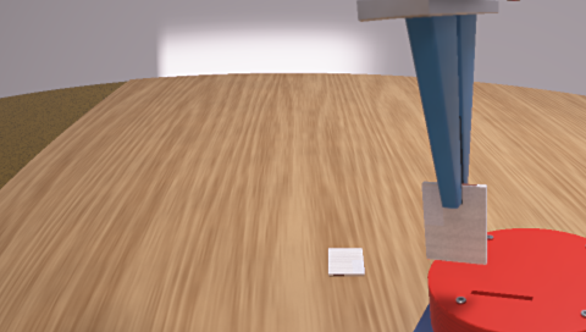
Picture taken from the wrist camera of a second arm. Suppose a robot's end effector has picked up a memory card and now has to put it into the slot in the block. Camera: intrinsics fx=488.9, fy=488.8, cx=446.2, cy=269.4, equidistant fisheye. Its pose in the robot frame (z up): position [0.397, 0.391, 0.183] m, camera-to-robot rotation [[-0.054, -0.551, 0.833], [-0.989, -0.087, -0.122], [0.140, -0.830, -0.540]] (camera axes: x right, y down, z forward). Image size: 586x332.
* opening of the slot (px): (501, 295)
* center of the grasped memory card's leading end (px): (456, 260)
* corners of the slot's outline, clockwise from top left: (472, 290), (533, 296), (532, 300), (470, 294)
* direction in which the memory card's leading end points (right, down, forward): [0.04, 0.86, 0.50]
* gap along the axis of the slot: 13.5 mm
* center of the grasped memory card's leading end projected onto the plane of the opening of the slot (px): (457, 290)
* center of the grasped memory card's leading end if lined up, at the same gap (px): (502, 265)
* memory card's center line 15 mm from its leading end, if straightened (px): (455, 226)

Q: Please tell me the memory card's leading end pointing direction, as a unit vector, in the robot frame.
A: [-0.06, -0.18, -0.98]

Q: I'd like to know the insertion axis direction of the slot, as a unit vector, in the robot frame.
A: [-0.06, -0.18, -0.98]

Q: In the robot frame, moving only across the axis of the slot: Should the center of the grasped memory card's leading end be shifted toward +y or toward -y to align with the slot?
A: -y

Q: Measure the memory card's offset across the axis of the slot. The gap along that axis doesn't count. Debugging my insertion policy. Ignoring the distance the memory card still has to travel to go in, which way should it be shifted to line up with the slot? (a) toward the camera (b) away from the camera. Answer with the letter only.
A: a

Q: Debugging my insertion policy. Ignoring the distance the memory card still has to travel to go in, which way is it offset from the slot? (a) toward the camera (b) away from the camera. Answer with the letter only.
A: b

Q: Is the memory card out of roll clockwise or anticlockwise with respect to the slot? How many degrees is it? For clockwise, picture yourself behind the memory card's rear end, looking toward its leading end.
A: 0.0 deg
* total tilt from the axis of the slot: 0.5 deg
